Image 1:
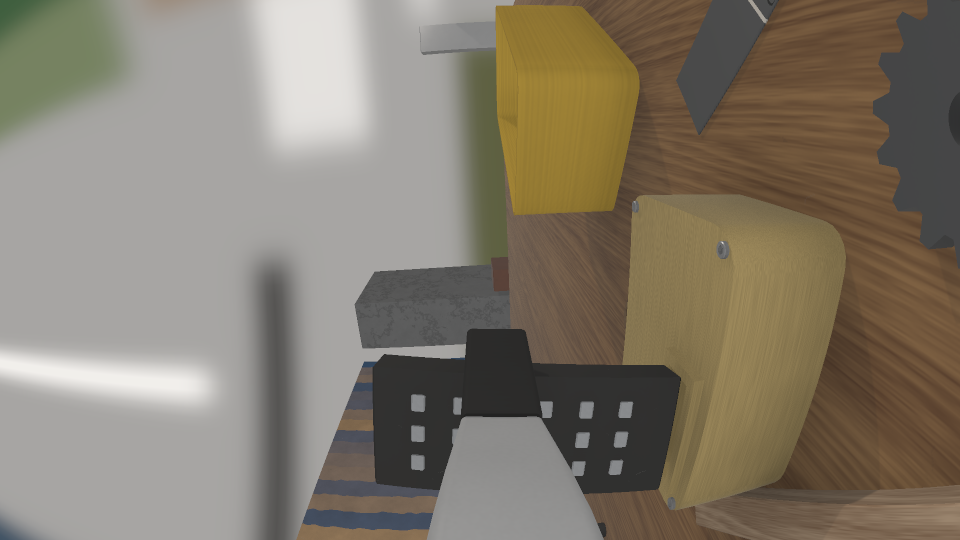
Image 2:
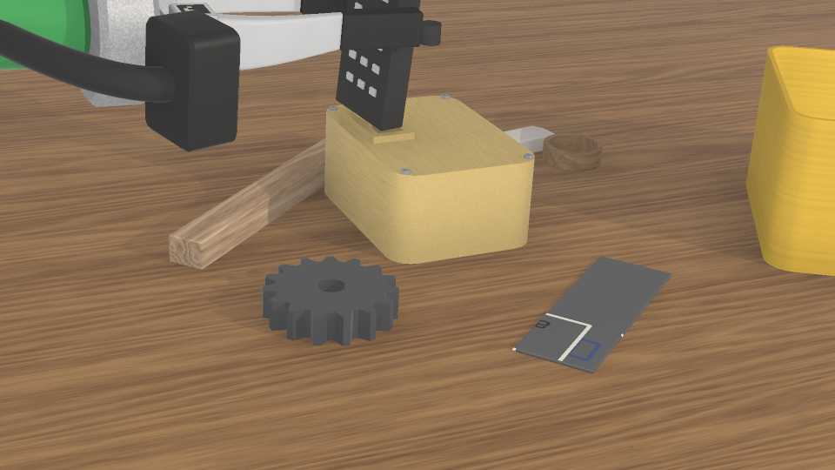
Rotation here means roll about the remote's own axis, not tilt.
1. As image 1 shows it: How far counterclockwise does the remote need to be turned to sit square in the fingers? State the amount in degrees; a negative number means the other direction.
-13

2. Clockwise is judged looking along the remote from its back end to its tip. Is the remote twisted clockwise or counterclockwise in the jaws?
counterclockwise

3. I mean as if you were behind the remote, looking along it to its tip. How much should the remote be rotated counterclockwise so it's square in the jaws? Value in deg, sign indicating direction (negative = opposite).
-13
